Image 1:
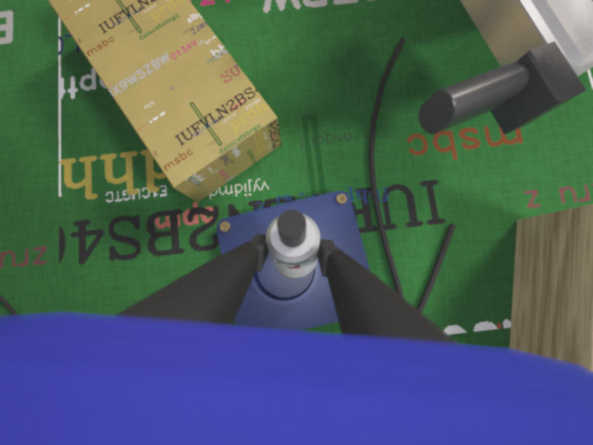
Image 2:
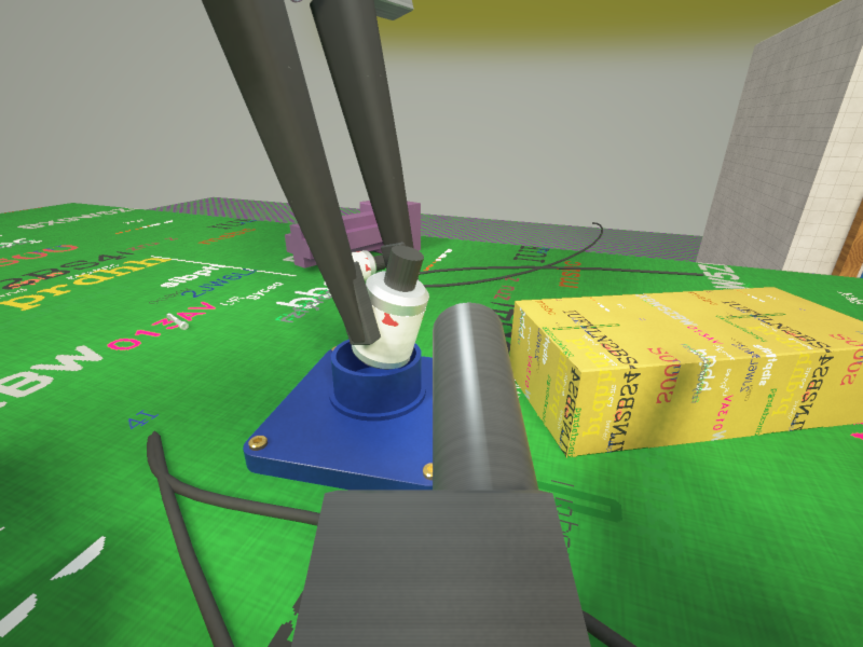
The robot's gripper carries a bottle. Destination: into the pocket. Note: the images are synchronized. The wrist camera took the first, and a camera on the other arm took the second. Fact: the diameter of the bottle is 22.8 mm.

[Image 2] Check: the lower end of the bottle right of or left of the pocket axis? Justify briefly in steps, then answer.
Leading end at [380, 354], pocket at [376, 353]
Gap along the axis ≈ 3.8 mm
Pushed straight in, it lands at [380, 362]
Its miss has a component of 3.7 px right
Scale that way ≈ 2.54 px/mm
Offset = 3.7 / 2.54 = 1.5 mm
Final answer: right
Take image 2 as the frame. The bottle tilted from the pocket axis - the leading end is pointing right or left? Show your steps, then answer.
Leading end at [380, 354]
30 mm back along its center line: [398, 286]
If it were straight, that would be at [377, 279]
The difference has a component of 20.6 px right
At about 2.84 px/mm, that's 20.6 / 2.84 = 7.3 mm
Its back end leans asin(7.3 / 30) = 14° that way, so its leading end points left
Final answer: left
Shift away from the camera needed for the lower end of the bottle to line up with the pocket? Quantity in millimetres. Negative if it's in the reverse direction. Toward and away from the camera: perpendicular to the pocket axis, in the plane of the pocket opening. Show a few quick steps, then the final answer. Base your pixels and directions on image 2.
Leading end at [380, 354], pocket at [376, 353]
Gap along the axis ≈ 3.8 mm
Pushed straight in, it lands at [380, 362]
Its miss has a component of 9.7 px closer to the camera
Scale that way ≈ 1.22 px/mm
Offset = 9.7 / 1.22 = 8.0 mm
Final answer: 8.0
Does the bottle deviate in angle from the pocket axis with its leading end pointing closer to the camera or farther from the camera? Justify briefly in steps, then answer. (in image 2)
If it were straight, the bottle would be seen about 62° from end-on
It's seen about 54° from end-on
Its back end leans 62 - 54 = 8° closer to the camera, so its leading end points farther from the camera
Final answer: farther
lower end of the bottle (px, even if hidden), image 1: [295, 257]
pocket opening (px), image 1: [283, 268]
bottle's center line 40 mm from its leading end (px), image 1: [291, 226]
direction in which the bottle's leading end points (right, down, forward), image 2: [-0.27, 0.82, 0.50]
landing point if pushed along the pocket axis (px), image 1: [295, 258]
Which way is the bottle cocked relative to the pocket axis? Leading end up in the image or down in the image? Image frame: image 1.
down
